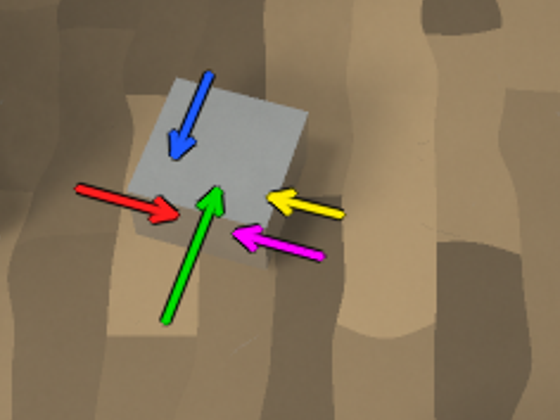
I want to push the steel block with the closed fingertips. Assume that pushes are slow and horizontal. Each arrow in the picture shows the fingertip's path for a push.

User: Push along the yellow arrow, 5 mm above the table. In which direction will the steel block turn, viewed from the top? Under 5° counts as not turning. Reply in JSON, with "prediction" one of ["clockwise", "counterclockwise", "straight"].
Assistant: {"prediction": "straight"}
